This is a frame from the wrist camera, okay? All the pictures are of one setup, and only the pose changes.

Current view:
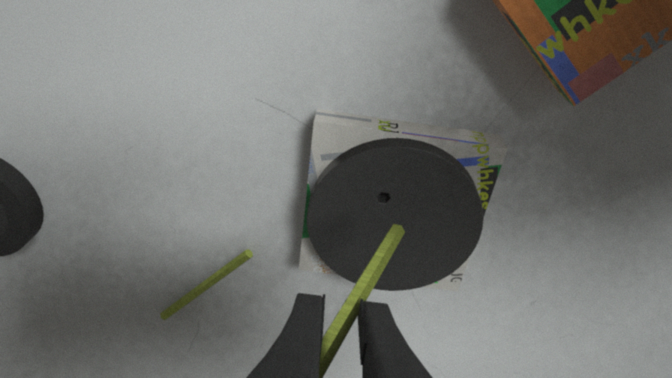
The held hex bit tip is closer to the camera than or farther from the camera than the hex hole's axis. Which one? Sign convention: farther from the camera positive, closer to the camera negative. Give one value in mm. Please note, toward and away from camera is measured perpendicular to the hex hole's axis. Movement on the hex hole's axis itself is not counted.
-6.2

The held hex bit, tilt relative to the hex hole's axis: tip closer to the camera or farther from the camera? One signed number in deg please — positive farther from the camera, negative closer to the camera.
4.8

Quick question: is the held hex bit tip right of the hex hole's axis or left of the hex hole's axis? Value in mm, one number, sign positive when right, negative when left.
3.8
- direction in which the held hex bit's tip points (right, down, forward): [0.41, -0.43, 0.81]
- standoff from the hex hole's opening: 27.4 mm

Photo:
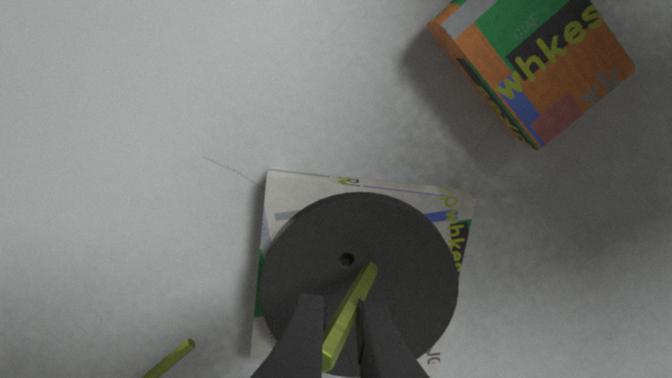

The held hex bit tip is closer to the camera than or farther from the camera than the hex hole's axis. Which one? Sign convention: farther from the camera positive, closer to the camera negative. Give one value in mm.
2.4

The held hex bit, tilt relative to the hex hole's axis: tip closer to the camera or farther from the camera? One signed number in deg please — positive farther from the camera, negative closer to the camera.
13.5

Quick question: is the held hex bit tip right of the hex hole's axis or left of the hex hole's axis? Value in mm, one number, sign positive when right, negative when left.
6.8
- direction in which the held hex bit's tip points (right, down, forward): [0.21, -0.09, 0.97]
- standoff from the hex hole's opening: 3.4 mm

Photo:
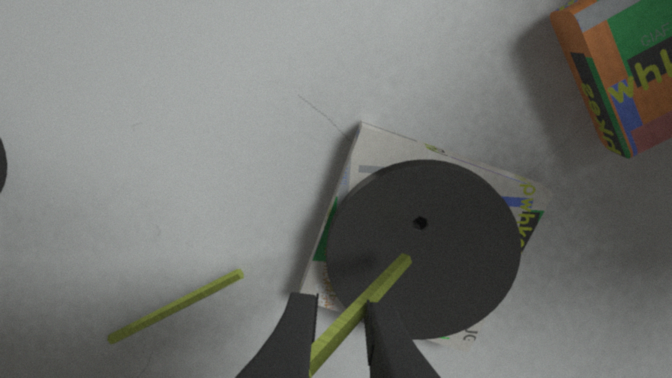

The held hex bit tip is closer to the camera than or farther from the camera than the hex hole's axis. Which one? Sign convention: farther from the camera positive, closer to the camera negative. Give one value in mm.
4.0

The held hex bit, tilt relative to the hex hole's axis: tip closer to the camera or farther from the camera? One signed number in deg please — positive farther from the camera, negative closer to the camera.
14.6

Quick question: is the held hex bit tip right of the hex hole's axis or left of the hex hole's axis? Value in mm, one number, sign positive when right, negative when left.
-7.6
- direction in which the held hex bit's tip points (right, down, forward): [0.43, -0.18, 0.88]
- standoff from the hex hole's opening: 12.5 mm
